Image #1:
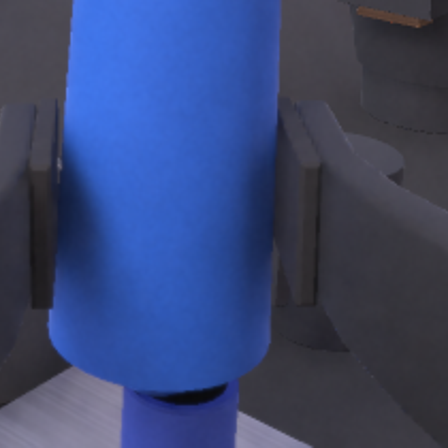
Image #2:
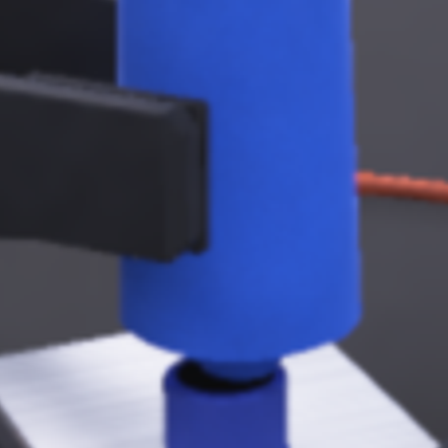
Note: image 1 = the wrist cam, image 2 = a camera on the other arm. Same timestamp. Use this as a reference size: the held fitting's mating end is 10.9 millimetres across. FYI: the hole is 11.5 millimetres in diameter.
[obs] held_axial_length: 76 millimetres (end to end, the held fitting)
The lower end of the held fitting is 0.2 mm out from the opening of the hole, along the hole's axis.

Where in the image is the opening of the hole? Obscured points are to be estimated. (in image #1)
(181, 378)
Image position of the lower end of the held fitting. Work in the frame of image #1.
(156, 374)
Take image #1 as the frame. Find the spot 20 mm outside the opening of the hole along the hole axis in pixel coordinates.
(190, 228)
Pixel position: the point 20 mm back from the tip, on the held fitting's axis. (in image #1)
(164, 225)
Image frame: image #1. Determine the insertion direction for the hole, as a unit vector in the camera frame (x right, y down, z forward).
[-0.05, 0.98, 0.19]
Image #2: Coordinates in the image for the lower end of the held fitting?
(241, 361)
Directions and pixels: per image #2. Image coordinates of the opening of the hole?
(225, 373)
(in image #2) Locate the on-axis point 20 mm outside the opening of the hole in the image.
(221, 208)
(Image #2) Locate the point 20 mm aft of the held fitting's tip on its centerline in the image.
(238, 198)
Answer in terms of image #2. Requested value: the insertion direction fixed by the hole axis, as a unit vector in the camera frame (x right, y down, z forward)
[-0.02, 0.89, 0.45]
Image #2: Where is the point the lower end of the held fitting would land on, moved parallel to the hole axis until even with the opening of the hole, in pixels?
(241, 363)
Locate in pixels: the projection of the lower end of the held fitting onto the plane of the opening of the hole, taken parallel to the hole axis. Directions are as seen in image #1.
(156, 375)
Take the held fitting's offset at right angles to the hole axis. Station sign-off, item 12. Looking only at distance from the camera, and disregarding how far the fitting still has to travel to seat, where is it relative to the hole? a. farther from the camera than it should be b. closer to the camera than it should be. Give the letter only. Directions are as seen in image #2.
a
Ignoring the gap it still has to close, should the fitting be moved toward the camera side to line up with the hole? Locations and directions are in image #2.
Yes
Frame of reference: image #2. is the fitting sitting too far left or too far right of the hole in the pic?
too far right
